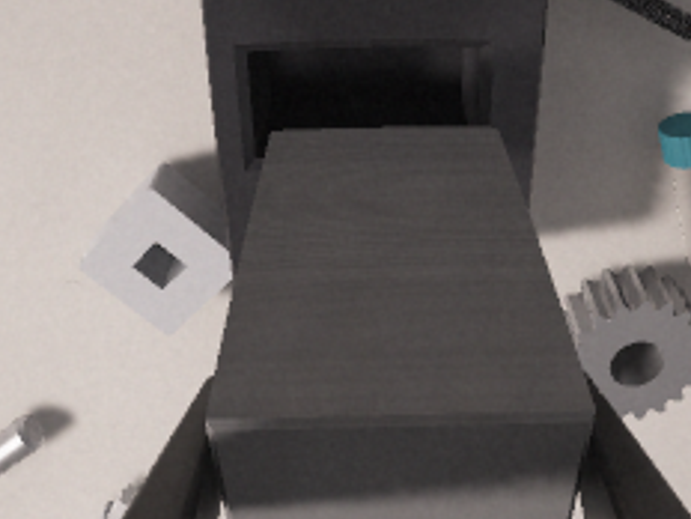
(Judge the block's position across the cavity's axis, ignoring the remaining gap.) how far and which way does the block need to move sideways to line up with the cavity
3.3 mm left
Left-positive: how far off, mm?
-3.3 mm
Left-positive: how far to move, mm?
3.3 mm
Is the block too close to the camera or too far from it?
Too far
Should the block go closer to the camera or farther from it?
Closer
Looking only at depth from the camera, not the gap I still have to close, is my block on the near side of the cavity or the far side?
It's on the far side.
